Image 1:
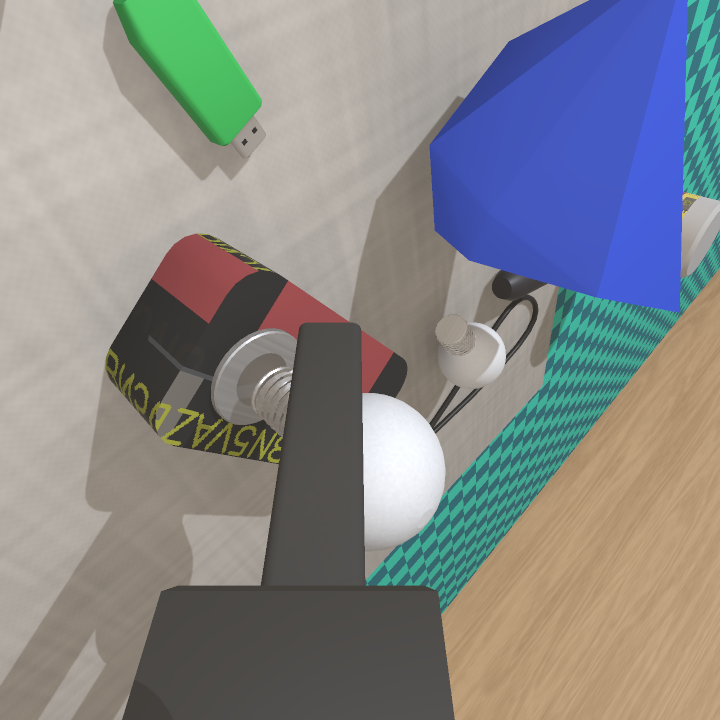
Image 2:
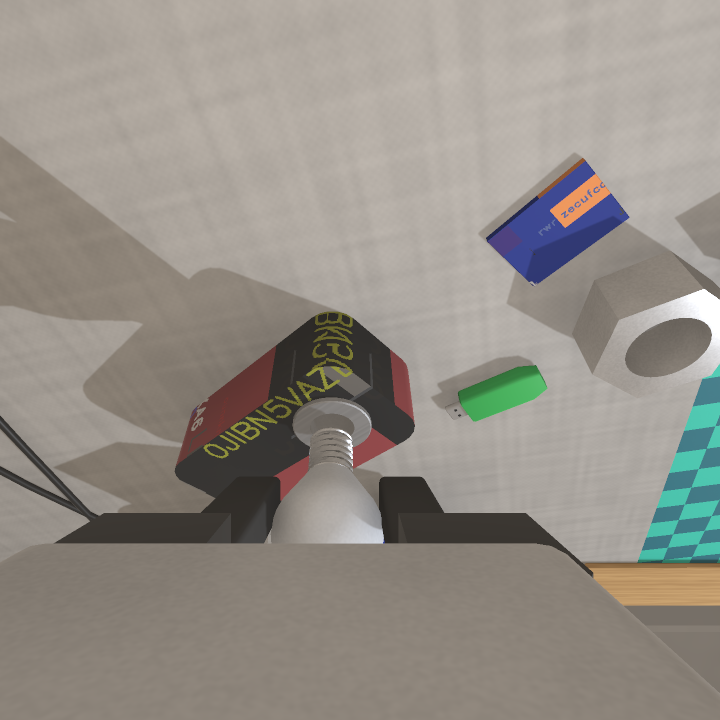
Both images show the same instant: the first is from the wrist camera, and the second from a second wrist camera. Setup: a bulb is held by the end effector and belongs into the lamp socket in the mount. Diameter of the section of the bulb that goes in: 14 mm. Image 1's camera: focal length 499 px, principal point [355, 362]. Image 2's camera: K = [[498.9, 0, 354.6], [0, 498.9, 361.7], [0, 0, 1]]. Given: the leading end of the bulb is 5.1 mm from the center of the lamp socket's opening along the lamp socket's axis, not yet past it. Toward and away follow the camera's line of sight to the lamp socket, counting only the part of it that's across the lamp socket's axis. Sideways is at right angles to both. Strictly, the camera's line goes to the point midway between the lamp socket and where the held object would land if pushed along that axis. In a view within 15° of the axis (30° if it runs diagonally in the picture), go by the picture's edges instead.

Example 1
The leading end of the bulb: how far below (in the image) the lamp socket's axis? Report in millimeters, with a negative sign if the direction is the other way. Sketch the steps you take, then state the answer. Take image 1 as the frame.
Leading end at [274, 390], lamp socket at [262, 380]
Gap along the axis ≈ 5.1 mm
Pushed straight in, it lands at [262, 380]
Its miss has a component of 0.5 px toward the bottom of the picture
Scale that way ≈ 4.15 px/mm
Offset = 0.5 / 4.15 = 0.1 mm
Answer: +0.1

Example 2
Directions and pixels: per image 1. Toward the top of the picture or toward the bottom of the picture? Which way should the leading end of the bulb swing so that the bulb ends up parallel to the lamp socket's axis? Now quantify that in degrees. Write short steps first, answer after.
Leading end at [274, 390]
30 mm back along its center line: [360, 463]
If it were straight, that would be at [362, 461]
The difference has a component of 2.5 px toward the bottom of the picture
At about 4.97 px/mm, that's 2.5 / 4.97 = 0.5 mm
Its tail end leans asin(0.5 / 30) = 1° that way, so its leading end points toward the top of the picture
Answer: Down, 1°

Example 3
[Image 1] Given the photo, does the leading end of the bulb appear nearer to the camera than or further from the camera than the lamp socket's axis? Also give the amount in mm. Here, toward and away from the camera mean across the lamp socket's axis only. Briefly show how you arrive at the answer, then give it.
Image 1: leading end at [274, 390], lamp socket at [262, 380]
Image 2: leading end at [331, 440], lamp socket at [332, 428]
Let g be the gap along the axis, d the offset away from image 1's camera, and s the offset downward in image 1
s ≈ 0.1 mm
In image 1 it looks 3.7 mm out along the axis: 0.75 g + 0.67 d = 3.7
In image 2 it looks 0.0 mm across the axis (right is positive): -0.84 d - 0.55 s = 0.0
Solving: g = 5.0 mm, d = -0.1 mm
Answer: Nearer, 0.1 mm
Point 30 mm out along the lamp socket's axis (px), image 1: [346, 447]
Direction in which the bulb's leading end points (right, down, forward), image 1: [-0.68, -0.47, 0.57]
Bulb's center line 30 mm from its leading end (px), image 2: [328, 526]
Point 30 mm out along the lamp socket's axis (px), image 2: [329, 510]
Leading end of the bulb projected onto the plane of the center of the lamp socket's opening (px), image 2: [332, 427]
